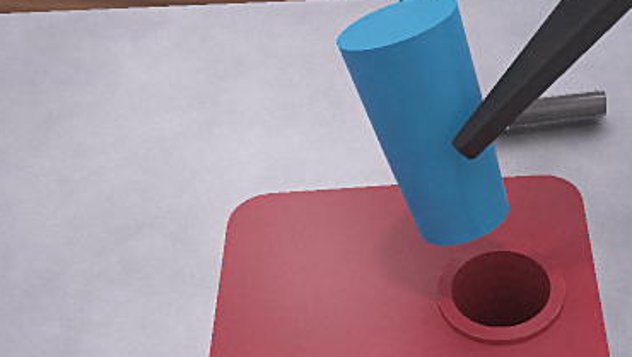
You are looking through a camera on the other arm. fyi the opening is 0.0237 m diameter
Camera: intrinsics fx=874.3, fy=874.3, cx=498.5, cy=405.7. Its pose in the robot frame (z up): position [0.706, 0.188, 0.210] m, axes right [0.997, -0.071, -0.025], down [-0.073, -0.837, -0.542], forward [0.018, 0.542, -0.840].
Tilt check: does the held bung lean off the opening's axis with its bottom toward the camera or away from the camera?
toward

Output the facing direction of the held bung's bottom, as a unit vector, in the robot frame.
[0.23, -0.27, -0.94]

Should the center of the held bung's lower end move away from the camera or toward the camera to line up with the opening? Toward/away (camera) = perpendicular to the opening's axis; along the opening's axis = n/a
toward

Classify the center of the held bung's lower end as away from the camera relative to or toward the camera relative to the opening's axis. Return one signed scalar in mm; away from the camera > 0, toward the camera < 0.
8.4

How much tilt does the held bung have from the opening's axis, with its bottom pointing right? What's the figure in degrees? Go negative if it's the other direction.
13

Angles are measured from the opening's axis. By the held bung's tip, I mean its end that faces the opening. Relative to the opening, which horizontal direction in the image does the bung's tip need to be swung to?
Left

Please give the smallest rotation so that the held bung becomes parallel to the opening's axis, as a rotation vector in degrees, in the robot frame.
[16, 13, 0]

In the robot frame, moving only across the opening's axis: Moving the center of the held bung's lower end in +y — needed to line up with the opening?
no

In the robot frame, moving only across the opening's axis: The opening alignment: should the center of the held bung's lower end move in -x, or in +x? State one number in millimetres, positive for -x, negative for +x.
-7.4

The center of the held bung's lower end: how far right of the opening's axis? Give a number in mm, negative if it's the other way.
-7.6

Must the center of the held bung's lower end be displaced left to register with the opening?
no
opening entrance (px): (500, 288)
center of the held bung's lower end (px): (464, 218)
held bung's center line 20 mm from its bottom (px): (436, 138)
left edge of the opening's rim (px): (451, 290)
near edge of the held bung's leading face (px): (461, 243)
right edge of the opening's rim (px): (550, 285)
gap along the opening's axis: 15.0 mm
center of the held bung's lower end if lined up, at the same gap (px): (499, 243)
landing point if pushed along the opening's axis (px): (467, 263)
